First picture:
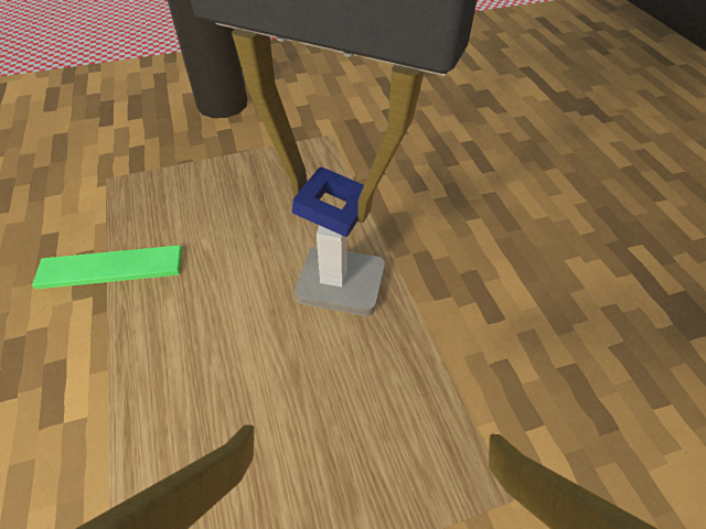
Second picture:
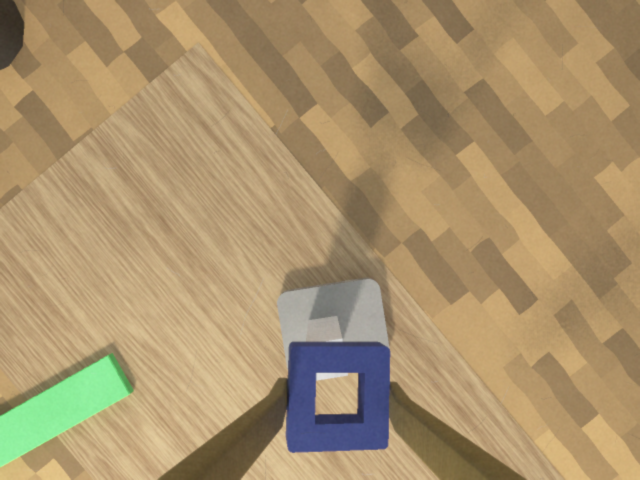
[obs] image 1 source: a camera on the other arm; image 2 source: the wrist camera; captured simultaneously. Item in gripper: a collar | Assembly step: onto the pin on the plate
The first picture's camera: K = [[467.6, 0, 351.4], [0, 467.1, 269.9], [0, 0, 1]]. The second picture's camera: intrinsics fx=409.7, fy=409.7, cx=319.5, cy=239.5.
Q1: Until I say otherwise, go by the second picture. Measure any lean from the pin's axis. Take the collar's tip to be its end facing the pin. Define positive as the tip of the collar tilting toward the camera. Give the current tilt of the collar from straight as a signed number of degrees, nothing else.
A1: -3
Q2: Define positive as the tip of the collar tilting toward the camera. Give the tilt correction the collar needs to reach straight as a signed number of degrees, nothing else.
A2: 3
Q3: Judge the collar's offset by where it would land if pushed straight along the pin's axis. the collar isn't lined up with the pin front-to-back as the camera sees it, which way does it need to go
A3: forward, toward the camera
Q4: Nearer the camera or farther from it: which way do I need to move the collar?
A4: Nearer the camera.
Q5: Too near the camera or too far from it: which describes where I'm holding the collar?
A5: Too far from it.
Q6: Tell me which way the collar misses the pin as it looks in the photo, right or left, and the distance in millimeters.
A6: Right, 3 millimeters
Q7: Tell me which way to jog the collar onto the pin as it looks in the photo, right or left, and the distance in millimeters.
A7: Left, 3 millimeters
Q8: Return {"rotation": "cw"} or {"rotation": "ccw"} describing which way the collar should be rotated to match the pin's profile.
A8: {"rotation": "ccw"}
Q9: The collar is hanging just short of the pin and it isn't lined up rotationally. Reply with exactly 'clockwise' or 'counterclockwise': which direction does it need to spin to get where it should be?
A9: counterclockwise
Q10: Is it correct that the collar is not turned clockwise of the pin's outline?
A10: No
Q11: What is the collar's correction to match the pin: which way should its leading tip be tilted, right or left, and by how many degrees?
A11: Right, 9 degrees
